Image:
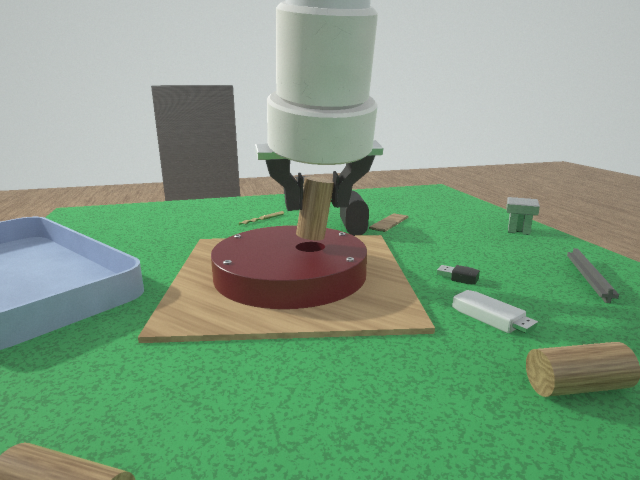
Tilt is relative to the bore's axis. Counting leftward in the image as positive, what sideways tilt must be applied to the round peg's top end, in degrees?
10°
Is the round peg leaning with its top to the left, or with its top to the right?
Top to the right
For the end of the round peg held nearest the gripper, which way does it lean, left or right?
right
